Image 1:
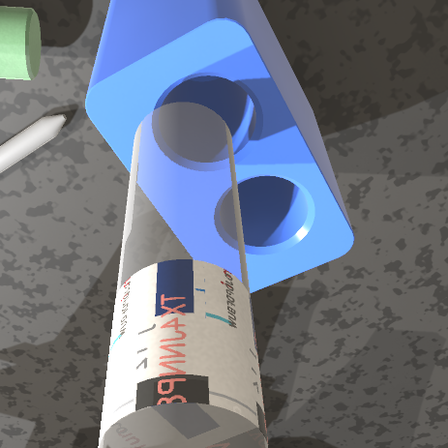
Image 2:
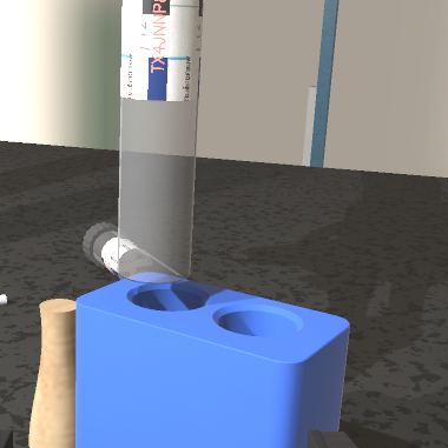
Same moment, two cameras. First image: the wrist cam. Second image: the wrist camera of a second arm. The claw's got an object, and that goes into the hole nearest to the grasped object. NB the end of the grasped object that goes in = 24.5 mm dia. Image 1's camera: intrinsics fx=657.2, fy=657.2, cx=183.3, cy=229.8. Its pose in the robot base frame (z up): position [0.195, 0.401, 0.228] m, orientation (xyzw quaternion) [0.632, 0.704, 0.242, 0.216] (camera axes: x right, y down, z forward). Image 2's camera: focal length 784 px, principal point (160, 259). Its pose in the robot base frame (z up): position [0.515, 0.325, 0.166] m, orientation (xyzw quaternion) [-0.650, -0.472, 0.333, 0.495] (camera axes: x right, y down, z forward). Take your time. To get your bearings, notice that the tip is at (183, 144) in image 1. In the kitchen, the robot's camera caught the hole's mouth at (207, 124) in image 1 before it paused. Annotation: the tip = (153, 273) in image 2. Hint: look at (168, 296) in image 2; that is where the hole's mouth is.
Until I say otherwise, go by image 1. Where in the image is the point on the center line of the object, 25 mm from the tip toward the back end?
(183, 202)

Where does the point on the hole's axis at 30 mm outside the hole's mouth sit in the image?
(211, 189)

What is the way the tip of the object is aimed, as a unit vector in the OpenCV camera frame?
[0.00, -0.61, 0.79]

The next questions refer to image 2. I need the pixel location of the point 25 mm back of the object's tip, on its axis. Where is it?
(156, 201)

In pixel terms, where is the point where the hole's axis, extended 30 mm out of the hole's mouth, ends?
(172, 211)

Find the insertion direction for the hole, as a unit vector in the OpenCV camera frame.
[-0.03, 0.96, 0.29]

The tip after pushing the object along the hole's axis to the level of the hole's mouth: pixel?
(152, 299)

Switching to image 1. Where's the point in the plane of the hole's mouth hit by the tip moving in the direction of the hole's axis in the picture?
(183, 126)

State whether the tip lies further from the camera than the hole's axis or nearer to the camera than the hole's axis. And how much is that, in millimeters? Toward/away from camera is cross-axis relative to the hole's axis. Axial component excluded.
0.4 mm further
